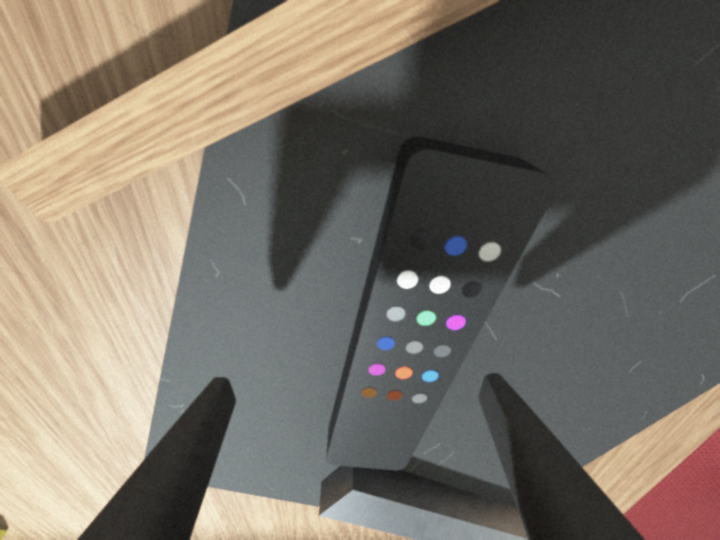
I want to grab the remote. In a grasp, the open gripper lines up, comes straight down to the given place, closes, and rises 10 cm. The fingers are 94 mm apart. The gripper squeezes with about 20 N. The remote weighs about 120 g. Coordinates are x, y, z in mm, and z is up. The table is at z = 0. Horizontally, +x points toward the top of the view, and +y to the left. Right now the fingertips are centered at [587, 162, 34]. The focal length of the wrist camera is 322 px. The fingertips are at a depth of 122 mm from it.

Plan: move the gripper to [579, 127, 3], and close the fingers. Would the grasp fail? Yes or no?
No

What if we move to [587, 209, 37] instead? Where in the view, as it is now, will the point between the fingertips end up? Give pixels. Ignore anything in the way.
[229, 396]

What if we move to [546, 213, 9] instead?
[257, 399]

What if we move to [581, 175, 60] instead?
[315, 470]

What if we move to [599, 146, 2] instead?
[393, 307]

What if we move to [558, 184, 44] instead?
[301, 455]

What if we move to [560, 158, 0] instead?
[363, 365]
